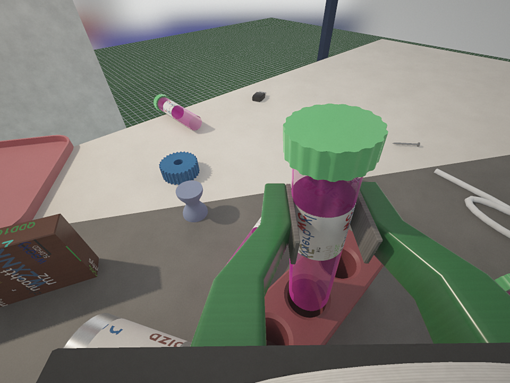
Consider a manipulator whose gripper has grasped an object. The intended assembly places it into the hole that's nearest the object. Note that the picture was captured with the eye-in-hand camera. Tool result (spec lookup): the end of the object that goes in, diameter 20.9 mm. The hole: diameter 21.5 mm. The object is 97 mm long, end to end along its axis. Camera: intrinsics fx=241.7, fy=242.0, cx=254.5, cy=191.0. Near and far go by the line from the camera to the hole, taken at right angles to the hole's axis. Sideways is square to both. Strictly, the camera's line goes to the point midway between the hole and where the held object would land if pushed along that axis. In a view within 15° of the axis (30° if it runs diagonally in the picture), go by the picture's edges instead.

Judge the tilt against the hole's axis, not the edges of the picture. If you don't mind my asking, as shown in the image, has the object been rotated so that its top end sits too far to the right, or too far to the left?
Its top end sits 4° too far to the left.

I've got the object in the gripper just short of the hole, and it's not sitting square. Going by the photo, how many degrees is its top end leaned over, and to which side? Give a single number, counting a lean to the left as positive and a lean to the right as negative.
4°

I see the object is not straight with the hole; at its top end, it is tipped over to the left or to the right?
It is tipped to the left.
